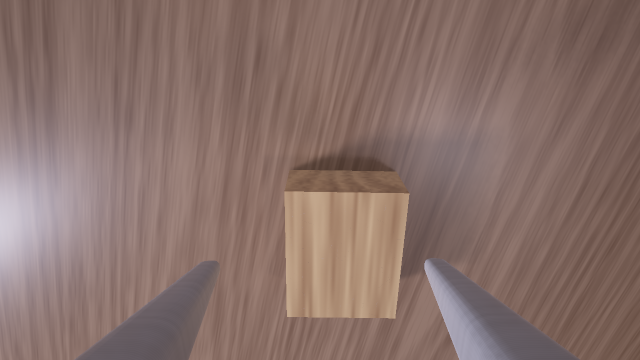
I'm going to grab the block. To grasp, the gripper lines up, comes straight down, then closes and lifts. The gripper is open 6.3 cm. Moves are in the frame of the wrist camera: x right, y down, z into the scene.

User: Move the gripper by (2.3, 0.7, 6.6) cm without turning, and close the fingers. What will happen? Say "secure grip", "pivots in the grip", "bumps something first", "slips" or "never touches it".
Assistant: bumps something first
